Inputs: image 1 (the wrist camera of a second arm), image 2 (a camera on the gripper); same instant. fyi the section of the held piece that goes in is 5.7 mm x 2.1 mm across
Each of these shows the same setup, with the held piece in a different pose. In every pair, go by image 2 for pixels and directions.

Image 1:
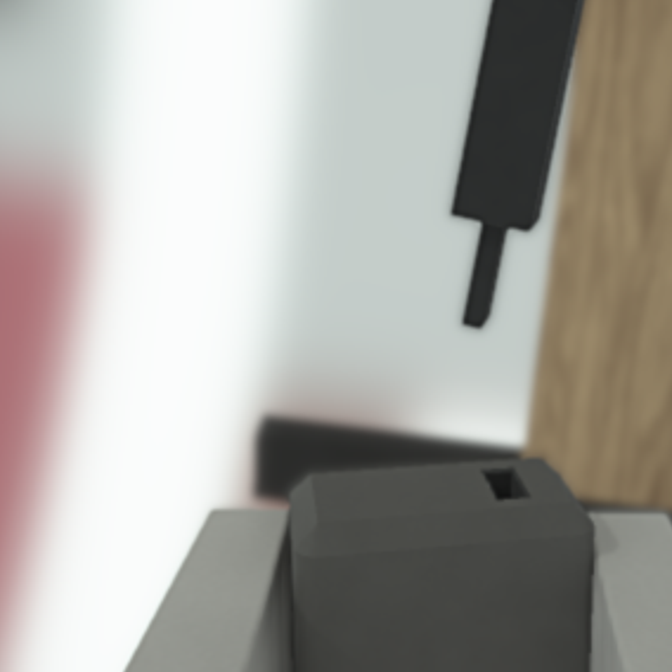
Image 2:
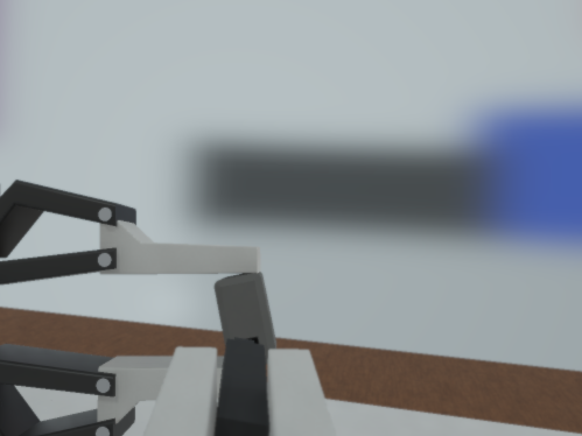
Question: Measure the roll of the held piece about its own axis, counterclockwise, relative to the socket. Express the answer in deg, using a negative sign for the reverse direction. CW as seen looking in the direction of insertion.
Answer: -22
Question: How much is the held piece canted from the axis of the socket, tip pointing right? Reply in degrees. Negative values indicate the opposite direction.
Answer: -2
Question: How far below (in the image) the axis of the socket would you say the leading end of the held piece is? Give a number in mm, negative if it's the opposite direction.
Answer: -3.1
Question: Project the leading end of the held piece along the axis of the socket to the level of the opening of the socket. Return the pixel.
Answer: (246, 334)
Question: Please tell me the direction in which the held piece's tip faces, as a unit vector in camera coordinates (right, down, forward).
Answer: [0.02, -0.08, 1.00]
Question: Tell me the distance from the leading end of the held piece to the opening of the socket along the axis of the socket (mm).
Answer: 16.8

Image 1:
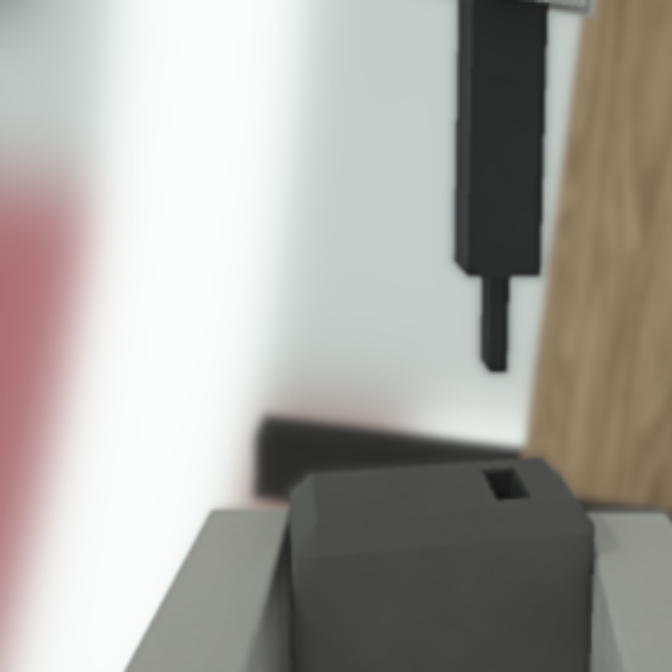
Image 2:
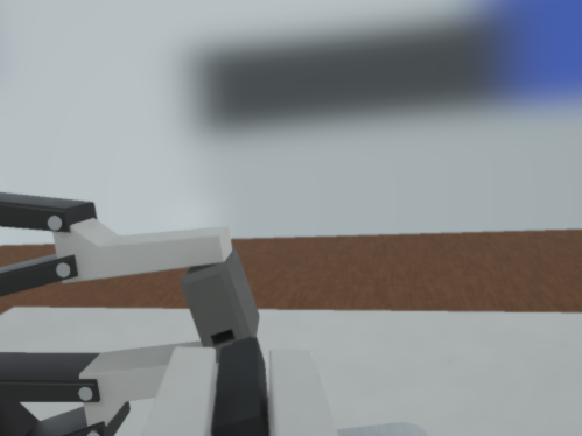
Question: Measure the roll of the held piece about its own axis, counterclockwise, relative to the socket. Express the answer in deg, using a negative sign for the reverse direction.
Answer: -2
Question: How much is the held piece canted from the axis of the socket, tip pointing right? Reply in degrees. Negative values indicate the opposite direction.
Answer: -4
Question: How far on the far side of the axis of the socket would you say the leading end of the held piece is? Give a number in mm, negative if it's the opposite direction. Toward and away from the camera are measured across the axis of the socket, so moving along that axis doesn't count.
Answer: -3.9
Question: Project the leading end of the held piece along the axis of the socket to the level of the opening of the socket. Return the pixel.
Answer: (246, 331)
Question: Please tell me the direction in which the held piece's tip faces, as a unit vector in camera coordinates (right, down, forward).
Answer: [0.02, -0.08, 1.00]
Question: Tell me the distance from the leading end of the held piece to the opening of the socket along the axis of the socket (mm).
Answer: 9.7

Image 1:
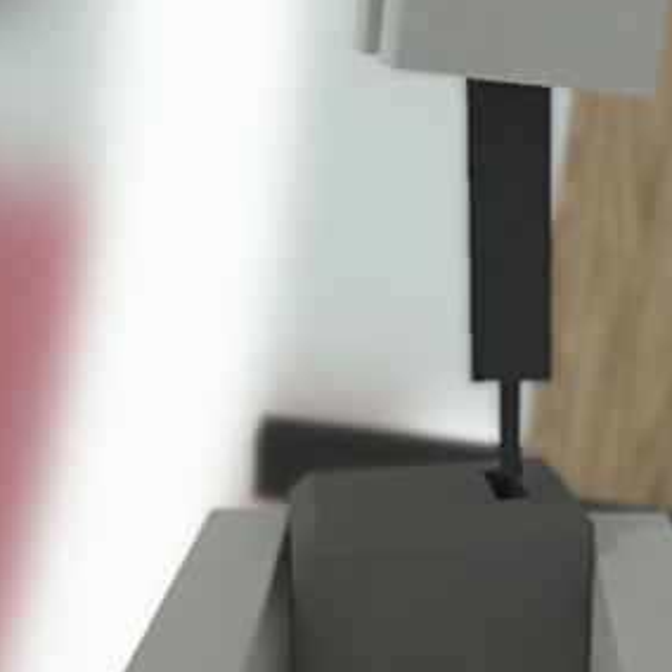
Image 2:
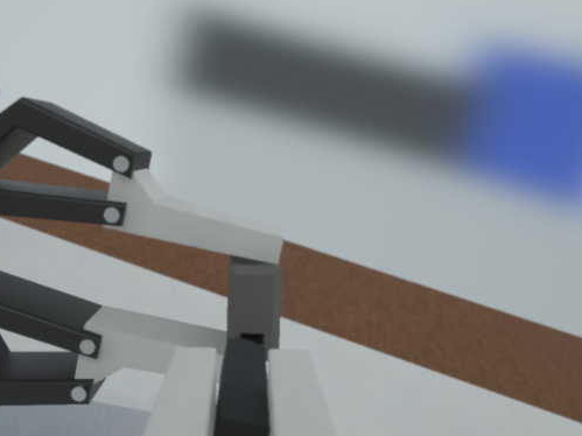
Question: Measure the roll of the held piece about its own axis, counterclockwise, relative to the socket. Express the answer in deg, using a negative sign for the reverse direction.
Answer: -12
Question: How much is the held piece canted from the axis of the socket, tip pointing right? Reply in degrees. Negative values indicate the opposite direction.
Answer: 1
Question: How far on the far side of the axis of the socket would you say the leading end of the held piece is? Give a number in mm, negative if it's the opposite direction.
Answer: -0.3
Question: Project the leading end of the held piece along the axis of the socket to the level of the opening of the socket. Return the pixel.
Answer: (243, 338)
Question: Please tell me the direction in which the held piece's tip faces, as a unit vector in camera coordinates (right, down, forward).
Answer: [0.02, -0.08, 1.00]
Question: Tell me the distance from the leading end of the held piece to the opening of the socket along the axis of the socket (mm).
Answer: 3.0

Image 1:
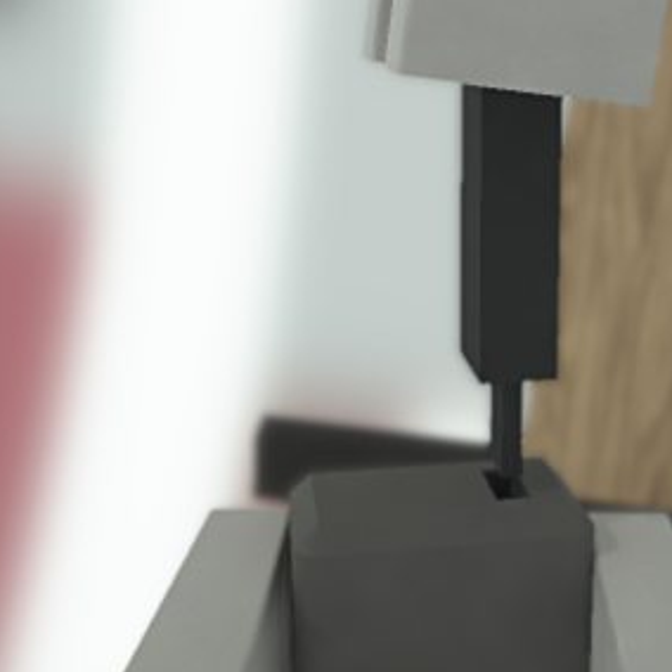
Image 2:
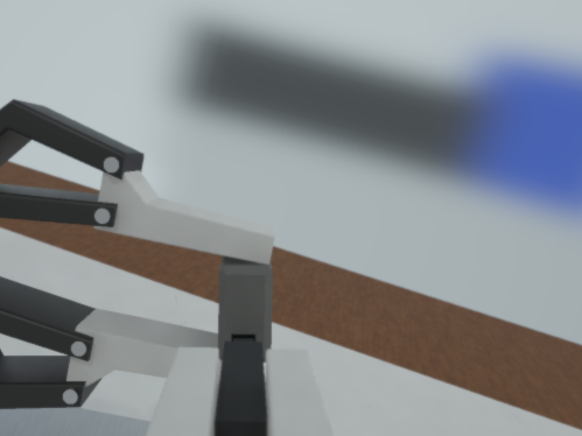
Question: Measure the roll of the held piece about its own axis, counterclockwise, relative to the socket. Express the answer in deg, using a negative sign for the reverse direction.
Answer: 0
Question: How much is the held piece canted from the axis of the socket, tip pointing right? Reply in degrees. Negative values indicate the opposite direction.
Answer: 0
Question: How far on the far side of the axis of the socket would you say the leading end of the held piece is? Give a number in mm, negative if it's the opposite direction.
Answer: 0.0
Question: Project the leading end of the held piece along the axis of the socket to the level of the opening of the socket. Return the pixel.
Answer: (243, 339)
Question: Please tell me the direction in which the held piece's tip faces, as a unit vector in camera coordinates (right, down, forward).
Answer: [0.02, -0.08, 1.00]
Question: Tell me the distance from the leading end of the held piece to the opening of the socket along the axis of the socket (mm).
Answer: 1.9

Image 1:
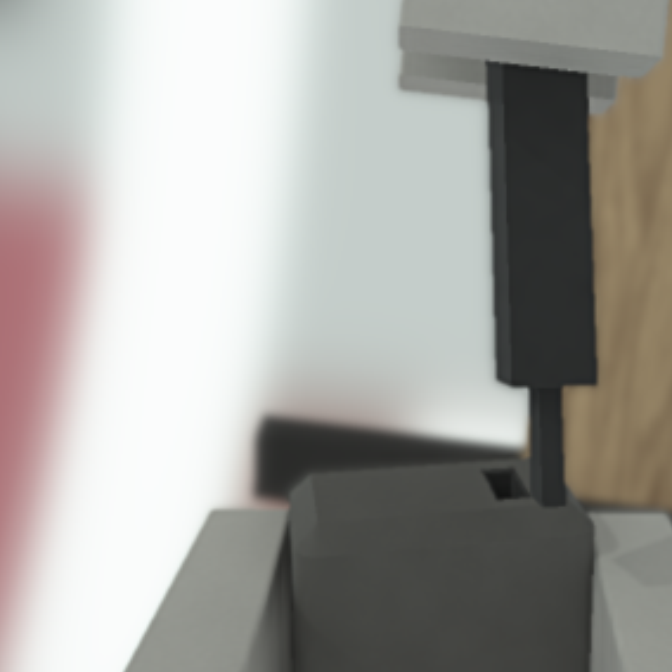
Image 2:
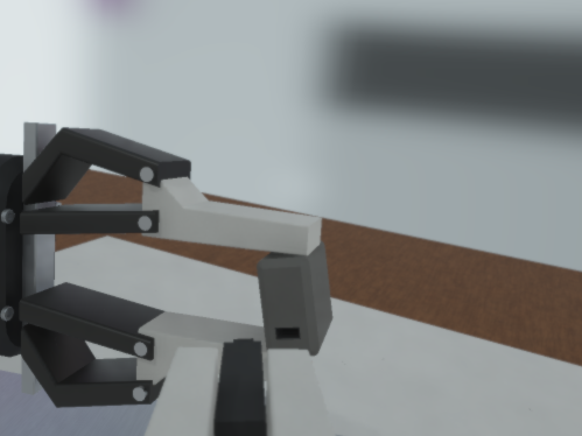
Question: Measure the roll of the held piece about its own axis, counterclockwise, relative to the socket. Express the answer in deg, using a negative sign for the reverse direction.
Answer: -4
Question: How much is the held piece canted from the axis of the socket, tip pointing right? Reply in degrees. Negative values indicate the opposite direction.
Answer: -16
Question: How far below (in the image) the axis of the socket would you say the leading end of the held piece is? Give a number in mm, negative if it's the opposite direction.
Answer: 2.5
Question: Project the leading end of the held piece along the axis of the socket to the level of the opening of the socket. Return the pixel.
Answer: (247, 337)
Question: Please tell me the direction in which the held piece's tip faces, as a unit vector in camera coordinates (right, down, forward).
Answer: [0.02, -0.08, 1.00]
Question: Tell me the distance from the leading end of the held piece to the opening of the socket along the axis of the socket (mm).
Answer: 3.7

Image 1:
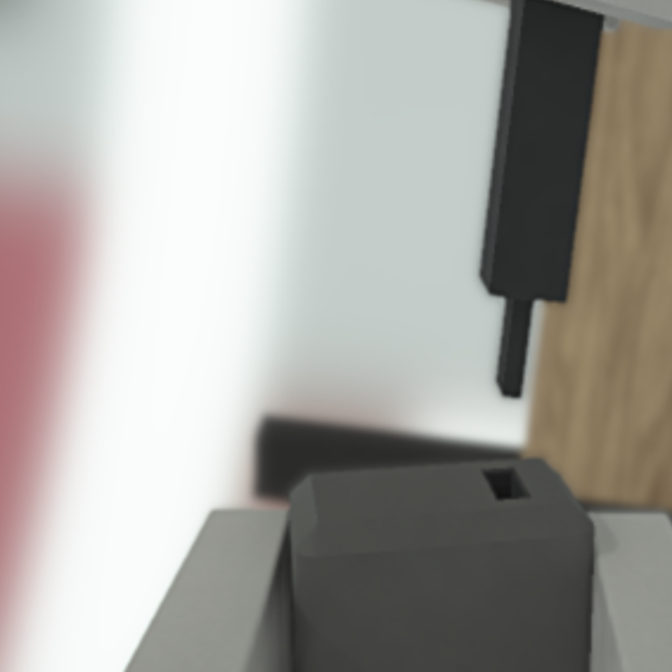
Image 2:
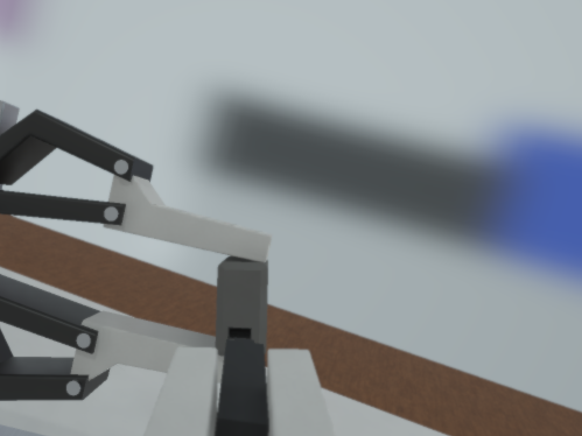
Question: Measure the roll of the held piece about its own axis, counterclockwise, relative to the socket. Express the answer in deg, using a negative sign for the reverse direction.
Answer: -6
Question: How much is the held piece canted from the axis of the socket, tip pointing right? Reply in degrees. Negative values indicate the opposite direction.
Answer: -2
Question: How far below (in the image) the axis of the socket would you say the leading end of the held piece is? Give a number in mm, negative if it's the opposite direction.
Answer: 0.6
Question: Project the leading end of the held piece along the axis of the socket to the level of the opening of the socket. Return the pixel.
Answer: (244, 335)
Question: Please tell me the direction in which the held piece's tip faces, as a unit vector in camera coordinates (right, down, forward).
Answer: [0.02, -0.08, 1.00]
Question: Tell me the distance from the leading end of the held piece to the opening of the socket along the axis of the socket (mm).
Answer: 9.0
